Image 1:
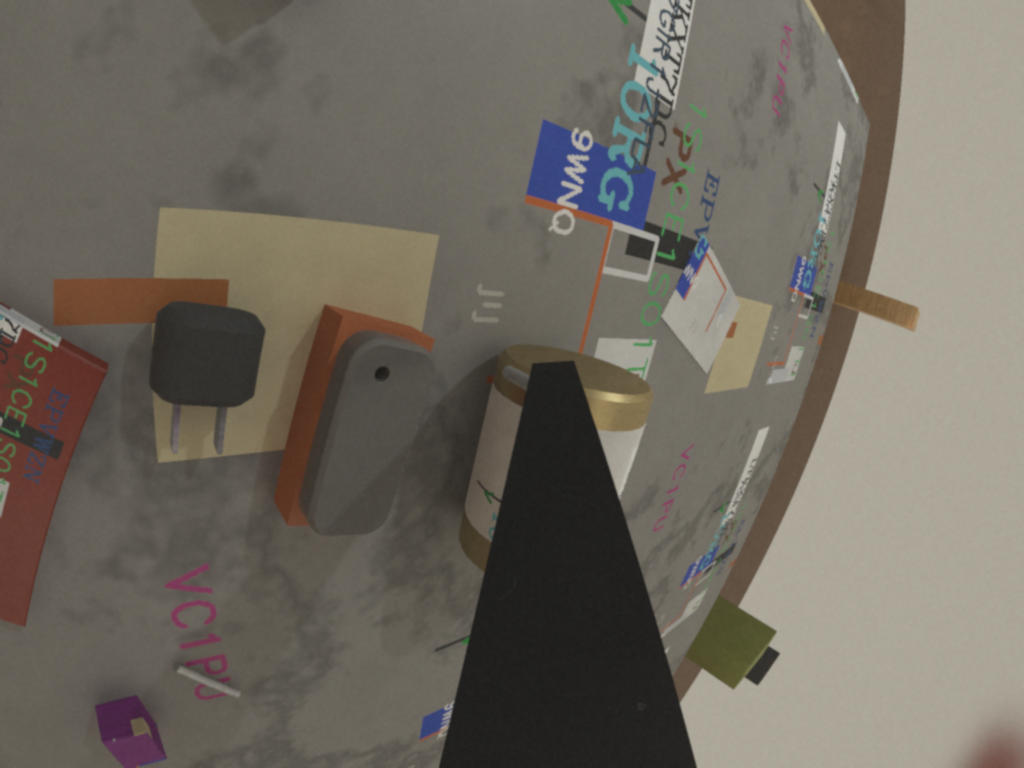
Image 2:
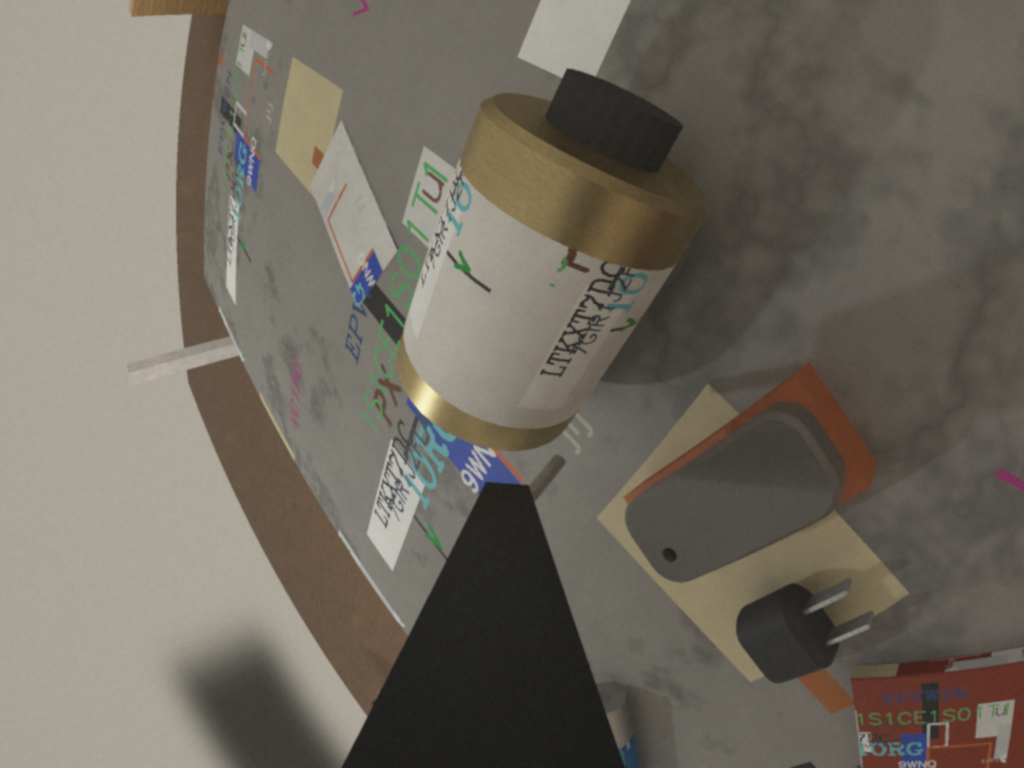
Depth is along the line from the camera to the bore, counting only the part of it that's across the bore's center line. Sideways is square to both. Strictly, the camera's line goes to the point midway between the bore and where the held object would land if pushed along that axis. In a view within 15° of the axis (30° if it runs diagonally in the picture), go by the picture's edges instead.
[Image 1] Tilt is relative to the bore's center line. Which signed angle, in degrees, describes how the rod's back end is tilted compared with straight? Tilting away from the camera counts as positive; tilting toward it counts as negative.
-16°
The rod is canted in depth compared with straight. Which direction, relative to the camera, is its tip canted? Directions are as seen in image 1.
Away from the camera
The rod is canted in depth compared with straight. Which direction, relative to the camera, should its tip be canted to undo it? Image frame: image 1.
Toward the camera
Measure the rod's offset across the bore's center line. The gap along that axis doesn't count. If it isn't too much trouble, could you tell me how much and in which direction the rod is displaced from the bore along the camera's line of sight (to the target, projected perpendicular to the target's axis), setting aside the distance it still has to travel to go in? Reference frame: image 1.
35 mm away from the camera
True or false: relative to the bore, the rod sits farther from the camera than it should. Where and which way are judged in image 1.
True
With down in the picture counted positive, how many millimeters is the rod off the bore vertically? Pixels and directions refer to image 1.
-19 mm
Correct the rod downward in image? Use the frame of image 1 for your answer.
Yes
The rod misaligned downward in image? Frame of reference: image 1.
No
